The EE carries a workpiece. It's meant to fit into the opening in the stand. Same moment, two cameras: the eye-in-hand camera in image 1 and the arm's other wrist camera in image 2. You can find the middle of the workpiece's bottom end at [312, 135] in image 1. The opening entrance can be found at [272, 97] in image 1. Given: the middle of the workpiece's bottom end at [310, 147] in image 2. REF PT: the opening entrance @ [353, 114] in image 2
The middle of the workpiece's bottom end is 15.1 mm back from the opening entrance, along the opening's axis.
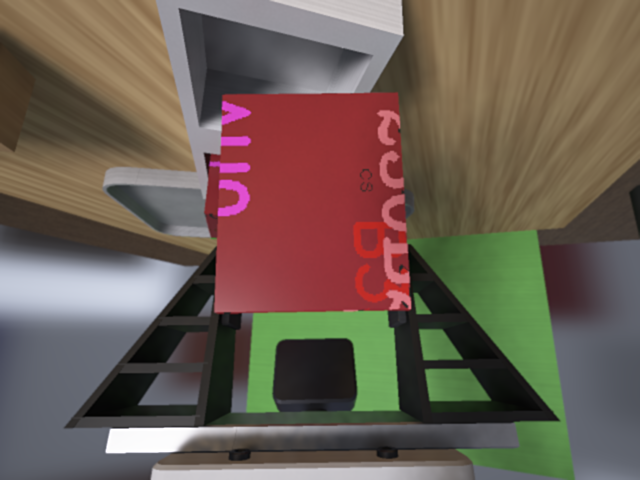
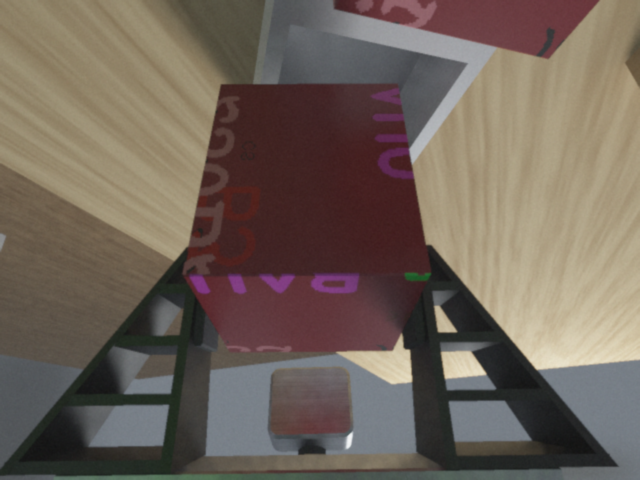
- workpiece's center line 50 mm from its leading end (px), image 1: [314, 275]
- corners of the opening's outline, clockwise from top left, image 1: [178, 7], [373, 55], [325, 147], [199, 127]
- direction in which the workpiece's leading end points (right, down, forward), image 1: [-0.02, -0.99, 0.17]
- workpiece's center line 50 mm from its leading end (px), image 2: [309, 283]
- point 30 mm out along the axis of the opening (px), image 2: [360, 184]
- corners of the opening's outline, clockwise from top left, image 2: [290, 24], [468, 63], [393, 172], [262, 154]
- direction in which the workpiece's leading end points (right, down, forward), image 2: [-0.01, -0.84, 0.54]
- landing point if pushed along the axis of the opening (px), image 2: [309, 114]
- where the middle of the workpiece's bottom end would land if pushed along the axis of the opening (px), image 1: [313, 99]

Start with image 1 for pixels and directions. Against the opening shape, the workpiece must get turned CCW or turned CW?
CW

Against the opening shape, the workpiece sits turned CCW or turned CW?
CCW

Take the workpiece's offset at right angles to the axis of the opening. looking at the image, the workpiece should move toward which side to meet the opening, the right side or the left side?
the left side

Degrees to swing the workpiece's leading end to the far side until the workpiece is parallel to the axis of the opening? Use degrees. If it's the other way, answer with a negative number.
5

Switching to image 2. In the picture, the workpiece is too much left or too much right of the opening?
Too much left

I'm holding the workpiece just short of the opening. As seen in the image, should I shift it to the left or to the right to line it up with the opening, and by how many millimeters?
To the right, 15.2 mm
